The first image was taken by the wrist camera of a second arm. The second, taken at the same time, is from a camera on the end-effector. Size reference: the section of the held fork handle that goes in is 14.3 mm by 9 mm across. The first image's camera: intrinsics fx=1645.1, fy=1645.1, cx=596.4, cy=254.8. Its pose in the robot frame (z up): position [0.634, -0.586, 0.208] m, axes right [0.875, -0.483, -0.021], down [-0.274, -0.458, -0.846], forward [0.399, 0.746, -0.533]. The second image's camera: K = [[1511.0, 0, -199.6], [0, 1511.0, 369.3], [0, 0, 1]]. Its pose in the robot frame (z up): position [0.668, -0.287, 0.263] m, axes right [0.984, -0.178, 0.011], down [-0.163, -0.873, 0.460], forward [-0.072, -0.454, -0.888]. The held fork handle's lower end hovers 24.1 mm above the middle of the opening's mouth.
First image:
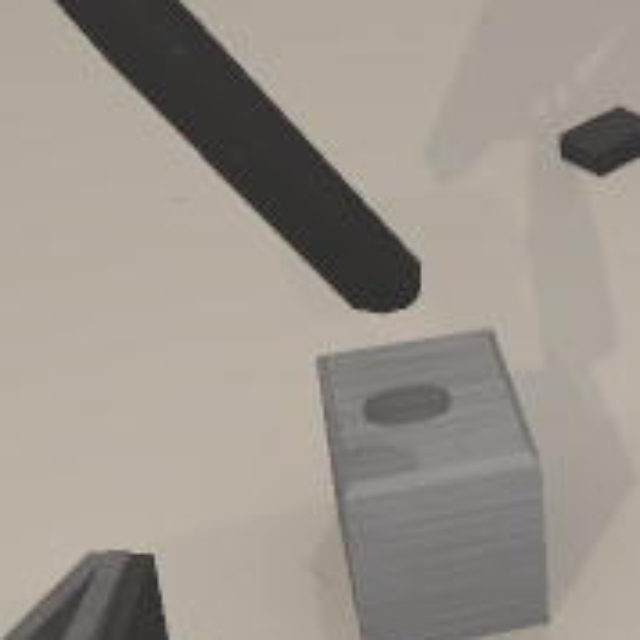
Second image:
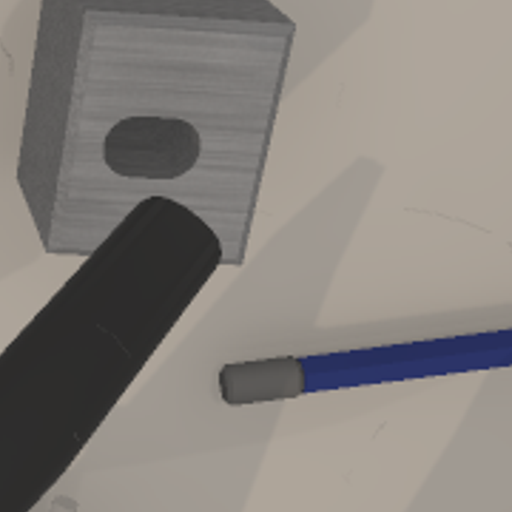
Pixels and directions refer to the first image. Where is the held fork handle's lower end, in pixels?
[398, 298]
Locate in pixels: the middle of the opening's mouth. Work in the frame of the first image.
[407, 405]
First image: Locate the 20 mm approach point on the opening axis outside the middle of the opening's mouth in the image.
[397, 307]
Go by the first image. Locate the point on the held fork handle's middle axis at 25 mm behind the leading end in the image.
[305, 200]
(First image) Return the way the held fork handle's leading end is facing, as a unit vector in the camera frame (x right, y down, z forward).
[0.48, 0.60, 0.63]
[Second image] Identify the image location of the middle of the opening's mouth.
[151, 148]
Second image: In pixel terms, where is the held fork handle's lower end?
[183, 227]
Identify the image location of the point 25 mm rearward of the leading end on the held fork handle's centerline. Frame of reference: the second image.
[124, 299]
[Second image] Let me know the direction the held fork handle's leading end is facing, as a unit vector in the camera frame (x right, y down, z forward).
[0.50, -0.45, 0.74]
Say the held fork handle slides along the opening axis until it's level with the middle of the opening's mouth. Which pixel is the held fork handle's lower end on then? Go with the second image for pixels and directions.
[147, 169]
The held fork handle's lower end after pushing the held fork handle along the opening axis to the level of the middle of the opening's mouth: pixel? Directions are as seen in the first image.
[410, 417]
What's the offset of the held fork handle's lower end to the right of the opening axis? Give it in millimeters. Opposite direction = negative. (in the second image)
-0.3
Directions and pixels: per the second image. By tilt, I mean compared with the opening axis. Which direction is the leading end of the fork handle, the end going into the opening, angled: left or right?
right
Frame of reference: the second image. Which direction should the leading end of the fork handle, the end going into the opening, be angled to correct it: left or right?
left
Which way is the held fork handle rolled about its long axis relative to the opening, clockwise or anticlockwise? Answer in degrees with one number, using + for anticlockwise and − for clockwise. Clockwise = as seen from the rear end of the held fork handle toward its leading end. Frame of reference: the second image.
-26
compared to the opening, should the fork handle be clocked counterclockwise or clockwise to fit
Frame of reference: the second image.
counterclockwise
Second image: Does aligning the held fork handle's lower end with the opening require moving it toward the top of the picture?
yes
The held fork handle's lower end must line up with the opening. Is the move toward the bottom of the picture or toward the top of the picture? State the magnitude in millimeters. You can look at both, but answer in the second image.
3.5 mm up
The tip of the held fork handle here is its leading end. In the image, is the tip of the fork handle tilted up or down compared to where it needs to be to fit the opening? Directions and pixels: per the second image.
up
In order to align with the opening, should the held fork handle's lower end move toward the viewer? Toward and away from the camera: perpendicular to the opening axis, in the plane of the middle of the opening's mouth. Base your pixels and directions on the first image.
no
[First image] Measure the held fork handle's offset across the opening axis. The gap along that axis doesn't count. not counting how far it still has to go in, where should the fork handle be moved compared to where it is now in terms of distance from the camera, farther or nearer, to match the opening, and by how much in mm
farther, 3.5 mm
